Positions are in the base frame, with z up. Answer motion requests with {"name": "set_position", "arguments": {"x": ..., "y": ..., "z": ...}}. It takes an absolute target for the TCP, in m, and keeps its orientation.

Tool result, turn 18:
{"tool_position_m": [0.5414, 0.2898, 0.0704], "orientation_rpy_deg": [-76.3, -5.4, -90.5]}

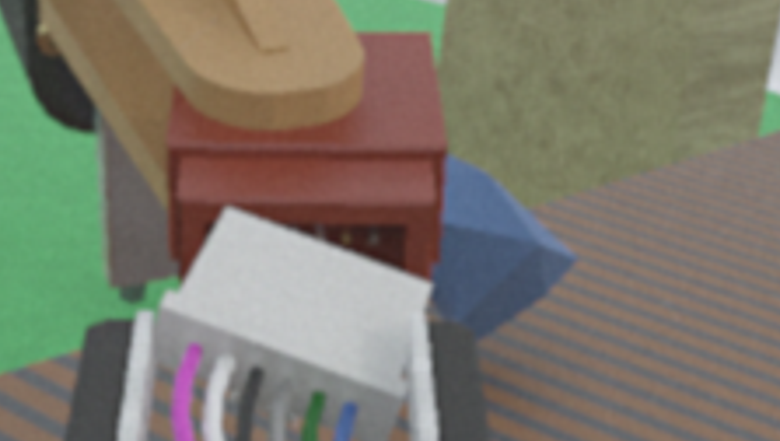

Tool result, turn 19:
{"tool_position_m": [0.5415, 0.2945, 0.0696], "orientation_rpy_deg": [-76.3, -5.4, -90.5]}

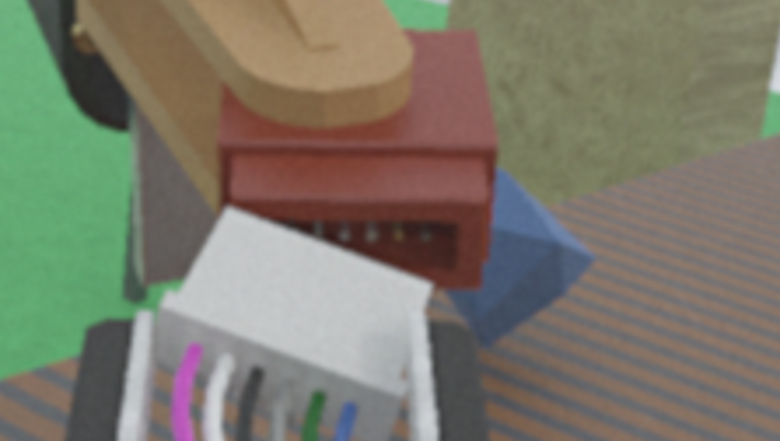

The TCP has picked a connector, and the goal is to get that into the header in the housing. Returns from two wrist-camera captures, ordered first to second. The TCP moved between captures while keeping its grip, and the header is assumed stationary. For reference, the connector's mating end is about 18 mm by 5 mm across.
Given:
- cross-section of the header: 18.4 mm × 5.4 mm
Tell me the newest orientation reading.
[-76.3, -5.4, -90.5]

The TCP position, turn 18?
[0.5414, 0.2898, 0.0704]
